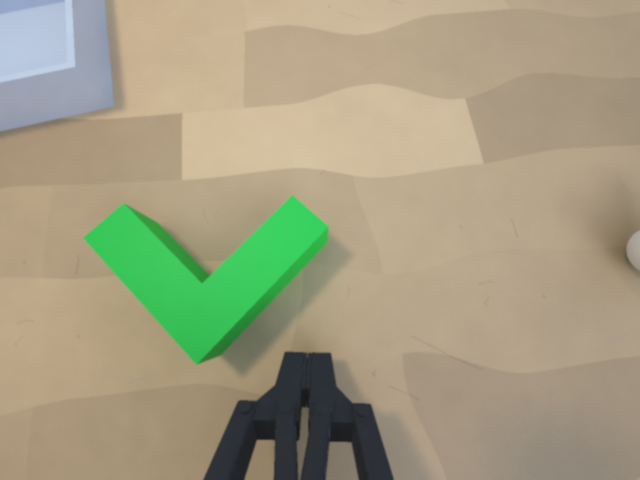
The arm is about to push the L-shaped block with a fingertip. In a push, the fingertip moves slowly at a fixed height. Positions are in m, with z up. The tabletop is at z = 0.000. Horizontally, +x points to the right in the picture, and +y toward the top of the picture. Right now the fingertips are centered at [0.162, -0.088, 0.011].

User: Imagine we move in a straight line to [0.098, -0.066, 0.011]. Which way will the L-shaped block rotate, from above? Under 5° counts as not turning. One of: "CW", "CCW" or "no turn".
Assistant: CW
